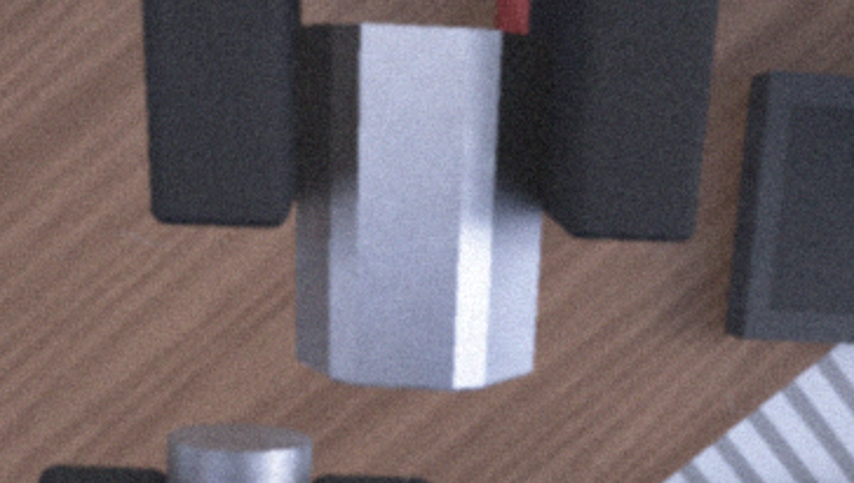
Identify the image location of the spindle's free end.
(240, 437)

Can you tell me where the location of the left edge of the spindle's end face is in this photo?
(167, 433)

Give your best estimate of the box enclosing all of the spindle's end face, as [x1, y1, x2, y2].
[166, 423, 311, 452]

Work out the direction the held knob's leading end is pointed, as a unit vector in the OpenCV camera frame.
[-0.05, 0.94, 0.34]

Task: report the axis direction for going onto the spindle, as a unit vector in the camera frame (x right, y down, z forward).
[-0.07, 0.96, 0.27]

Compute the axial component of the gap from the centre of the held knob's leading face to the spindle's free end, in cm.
0.29 cm

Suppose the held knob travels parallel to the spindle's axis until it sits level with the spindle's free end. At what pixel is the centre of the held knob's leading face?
(412, 407)

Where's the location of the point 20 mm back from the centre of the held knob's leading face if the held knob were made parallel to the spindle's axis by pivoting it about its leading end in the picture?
(431, 51)

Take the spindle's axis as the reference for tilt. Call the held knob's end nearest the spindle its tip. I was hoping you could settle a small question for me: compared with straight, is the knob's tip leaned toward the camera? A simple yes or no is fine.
No

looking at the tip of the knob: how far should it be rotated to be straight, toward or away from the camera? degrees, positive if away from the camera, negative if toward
-4°

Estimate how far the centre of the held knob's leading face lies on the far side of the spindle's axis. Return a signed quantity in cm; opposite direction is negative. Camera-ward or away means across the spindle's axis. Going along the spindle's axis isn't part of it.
1.27

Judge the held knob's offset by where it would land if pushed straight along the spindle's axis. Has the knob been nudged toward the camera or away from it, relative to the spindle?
Away from it

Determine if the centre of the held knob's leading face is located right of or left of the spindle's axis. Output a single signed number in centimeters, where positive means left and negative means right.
-1.06

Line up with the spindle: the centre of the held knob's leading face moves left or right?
left
